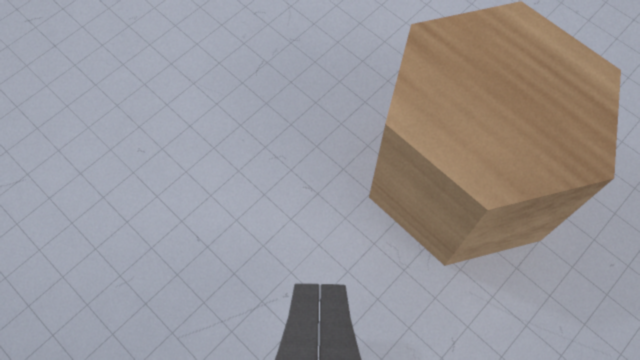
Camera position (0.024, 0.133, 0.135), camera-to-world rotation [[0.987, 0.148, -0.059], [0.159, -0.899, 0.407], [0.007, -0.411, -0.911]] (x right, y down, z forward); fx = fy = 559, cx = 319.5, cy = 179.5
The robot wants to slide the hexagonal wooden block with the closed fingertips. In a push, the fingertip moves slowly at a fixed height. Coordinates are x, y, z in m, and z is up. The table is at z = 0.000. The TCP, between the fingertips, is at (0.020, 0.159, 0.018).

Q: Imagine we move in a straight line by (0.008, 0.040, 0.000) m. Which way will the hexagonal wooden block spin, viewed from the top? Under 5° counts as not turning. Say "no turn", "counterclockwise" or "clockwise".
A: clockwise

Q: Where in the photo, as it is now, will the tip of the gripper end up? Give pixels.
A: (379, 135)

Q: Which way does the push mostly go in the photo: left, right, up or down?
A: up
